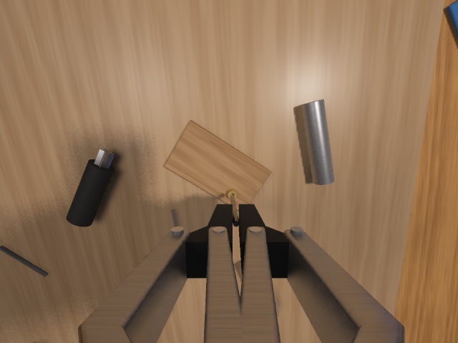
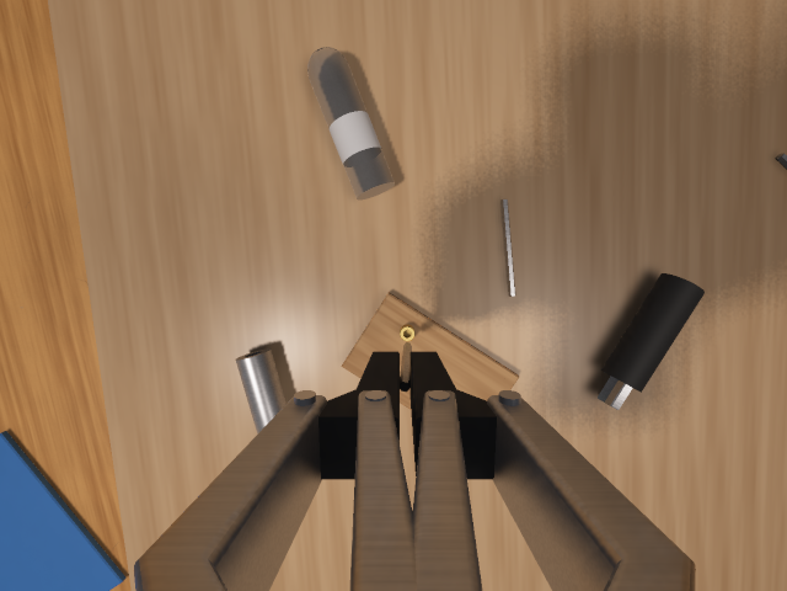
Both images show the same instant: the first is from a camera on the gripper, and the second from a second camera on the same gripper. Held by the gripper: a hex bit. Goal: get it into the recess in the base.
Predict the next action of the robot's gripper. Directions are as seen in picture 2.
Tilt the hex bit's tail end 2° right and 3° up in the image, pivoting on its tip. Twist it 22° clockwise, as seen from its tail end. Move the hex bit 2.7 mm up in the image. Then slide it straight in.

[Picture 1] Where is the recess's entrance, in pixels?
(232, 195)

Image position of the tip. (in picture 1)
(232, 197)

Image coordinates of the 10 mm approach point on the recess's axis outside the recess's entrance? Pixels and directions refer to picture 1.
(232, 199)

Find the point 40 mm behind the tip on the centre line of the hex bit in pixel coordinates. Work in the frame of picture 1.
(235, 220)

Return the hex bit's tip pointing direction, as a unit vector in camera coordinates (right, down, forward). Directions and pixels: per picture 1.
[-0.04, -0.19, 0.98]

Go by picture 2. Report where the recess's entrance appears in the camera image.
(407, 334)

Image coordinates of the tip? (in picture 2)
(407, 345)

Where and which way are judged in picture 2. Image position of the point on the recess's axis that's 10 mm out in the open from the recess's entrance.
(407, 338)

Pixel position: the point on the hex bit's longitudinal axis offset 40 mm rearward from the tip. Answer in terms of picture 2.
(405, 381)

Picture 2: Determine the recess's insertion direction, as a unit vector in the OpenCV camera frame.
[0.01, -0.10, 1.00]

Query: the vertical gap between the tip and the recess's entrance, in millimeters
11.8 mm

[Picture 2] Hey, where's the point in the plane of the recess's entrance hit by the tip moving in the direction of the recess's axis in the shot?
(407, 339)

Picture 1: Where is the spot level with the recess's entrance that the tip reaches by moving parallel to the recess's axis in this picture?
(232, 191)
